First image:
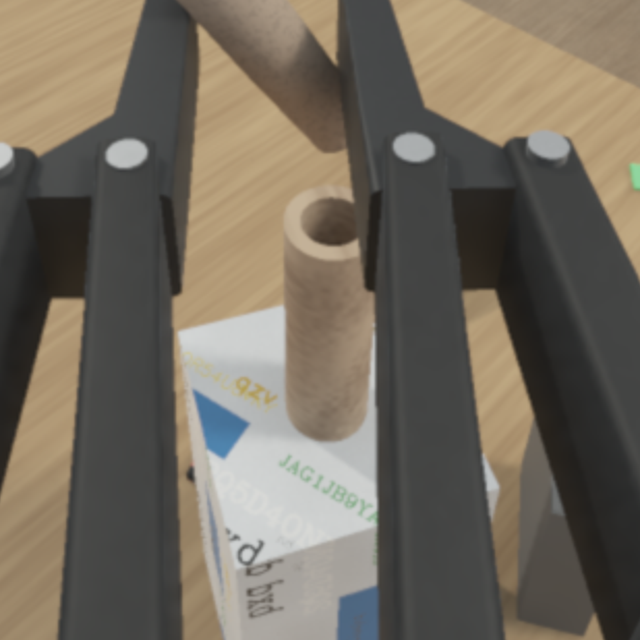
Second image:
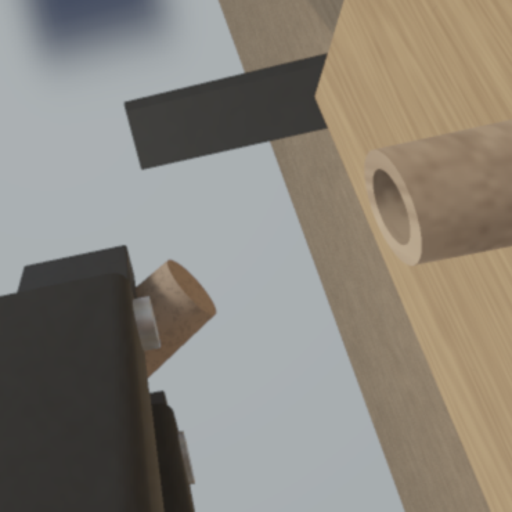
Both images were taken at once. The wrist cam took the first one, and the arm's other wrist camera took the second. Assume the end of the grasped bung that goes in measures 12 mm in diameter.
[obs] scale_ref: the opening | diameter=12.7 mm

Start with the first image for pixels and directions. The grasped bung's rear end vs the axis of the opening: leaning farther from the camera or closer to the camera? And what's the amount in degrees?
4 degrees closer

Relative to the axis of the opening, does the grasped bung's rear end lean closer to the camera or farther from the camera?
closer

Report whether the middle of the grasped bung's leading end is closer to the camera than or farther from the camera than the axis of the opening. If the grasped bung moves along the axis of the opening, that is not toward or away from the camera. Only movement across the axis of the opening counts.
closer

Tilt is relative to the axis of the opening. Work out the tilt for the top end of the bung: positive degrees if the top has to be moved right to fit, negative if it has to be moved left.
+33°

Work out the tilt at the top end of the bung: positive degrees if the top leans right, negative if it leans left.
-33°

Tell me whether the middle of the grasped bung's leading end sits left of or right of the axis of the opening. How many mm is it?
1.0 mm right

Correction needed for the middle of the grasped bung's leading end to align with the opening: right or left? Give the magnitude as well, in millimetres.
1.0 mm left
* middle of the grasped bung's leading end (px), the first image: [341, 127]
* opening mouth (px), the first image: [332, 221]
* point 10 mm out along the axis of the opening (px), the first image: [333, 184]
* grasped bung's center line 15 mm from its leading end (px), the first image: [291, 67]
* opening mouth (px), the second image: [390, 206]
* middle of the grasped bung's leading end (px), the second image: [191, 286]
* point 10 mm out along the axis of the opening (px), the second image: [328, 219]
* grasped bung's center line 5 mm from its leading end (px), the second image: [168, 307]
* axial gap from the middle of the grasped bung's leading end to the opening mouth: 34.9 mm
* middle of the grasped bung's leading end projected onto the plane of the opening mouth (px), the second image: [427, 239]
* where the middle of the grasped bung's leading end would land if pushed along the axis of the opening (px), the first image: [336, 269]

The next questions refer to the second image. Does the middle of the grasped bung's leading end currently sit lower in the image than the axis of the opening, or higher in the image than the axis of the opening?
lower

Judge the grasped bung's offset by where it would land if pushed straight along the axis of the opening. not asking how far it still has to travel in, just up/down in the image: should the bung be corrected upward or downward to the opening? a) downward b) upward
b
